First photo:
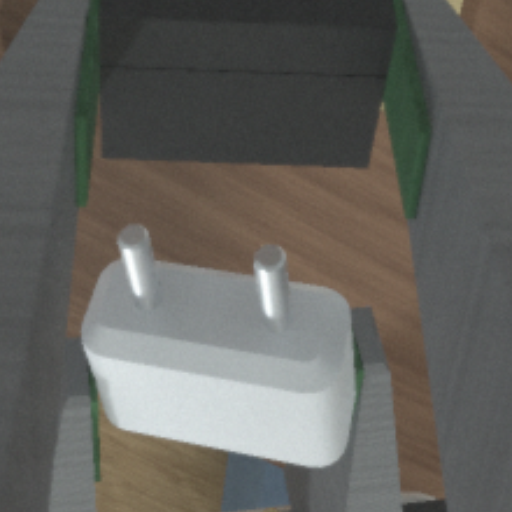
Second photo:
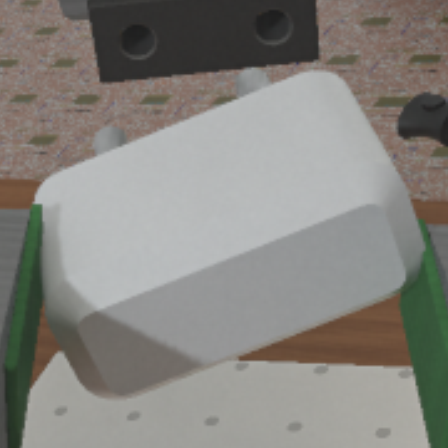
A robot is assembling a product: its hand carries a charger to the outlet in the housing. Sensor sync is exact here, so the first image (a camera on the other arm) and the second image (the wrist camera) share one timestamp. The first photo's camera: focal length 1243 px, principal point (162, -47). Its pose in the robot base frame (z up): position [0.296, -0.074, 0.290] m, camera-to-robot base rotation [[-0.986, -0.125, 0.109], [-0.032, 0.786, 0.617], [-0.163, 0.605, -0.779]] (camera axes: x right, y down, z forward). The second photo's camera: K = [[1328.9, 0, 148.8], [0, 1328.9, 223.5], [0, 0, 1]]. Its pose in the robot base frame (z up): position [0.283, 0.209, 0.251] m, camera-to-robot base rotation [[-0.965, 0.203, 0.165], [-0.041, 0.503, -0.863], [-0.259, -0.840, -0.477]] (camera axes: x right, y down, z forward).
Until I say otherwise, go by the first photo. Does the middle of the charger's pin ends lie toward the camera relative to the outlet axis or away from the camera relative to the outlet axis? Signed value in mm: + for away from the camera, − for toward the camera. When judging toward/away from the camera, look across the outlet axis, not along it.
-2
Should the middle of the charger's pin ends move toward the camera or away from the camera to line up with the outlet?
Away
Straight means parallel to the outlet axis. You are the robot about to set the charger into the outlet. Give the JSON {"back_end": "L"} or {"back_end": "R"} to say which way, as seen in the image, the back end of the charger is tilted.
{"back_end": "R"}
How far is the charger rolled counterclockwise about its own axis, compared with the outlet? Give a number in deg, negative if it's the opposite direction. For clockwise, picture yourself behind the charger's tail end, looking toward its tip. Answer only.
14
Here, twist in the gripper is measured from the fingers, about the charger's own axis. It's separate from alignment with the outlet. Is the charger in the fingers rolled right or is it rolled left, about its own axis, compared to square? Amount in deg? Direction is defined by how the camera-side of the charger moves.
Left, 23 degrees
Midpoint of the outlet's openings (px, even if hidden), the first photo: (233, 125)
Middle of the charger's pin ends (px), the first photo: (199, 245)
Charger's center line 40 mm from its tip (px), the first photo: (229, 400)
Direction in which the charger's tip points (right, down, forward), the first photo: [-0.13, -0.75, -0.65]
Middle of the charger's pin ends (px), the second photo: (180, 111)
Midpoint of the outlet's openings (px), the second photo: (204, 34)
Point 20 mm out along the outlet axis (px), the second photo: (206, 104)
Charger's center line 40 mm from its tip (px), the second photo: (239, 292)
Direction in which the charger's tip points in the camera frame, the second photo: [-0.13, -0.52, 0.84]
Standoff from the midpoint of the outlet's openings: 23 mm
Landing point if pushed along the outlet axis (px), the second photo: (180, 28)
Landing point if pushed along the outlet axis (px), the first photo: (207, 132)
